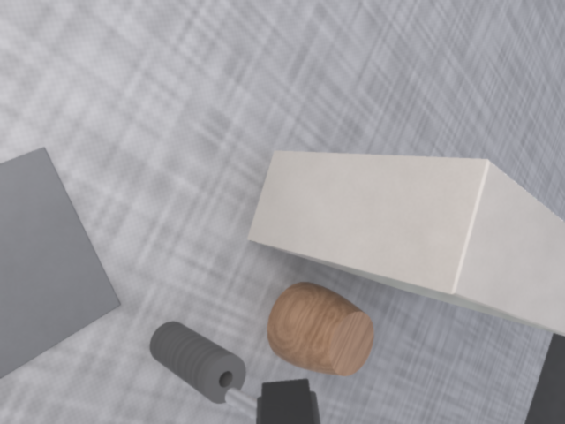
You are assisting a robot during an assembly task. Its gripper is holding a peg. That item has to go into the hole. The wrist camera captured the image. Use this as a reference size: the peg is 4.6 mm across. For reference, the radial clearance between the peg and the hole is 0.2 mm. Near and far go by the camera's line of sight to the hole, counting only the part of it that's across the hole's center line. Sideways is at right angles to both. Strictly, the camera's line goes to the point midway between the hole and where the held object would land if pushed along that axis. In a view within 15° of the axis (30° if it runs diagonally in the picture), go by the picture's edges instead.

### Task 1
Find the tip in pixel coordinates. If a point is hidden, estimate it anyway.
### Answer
(230, 394)

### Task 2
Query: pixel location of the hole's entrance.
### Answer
(225, 379)

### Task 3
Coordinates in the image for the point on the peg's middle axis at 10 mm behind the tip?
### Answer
(251, 407)

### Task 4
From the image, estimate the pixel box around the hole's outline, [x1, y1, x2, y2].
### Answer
[218, 371, 232, 387]

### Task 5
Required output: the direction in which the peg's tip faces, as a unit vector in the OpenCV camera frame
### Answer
[-0.65, -0.07, 0.76]

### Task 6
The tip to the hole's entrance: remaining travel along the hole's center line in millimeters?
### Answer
7.8 mm

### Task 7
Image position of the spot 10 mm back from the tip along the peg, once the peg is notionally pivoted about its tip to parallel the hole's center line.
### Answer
(251, 409)

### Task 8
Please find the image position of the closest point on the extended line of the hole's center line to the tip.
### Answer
(241, 389)

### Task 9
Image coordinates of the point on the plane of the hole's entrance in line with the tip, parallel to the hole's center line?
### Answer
(215, 384)

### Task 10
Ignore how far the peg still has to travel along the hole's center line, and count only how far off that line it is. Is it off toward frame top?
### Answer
No

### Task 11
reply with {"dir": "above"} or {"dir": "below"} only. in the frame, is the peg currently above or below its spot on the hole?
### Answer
{"dir": "below"}

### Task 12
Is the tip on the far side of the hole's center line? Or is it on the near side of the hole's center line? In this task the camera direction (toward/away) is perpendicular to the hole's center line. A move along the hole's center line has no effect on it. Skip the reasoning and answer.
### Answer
near side

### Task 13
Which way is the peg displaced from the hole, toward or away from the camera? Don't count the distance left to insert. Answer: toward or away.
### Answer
toward
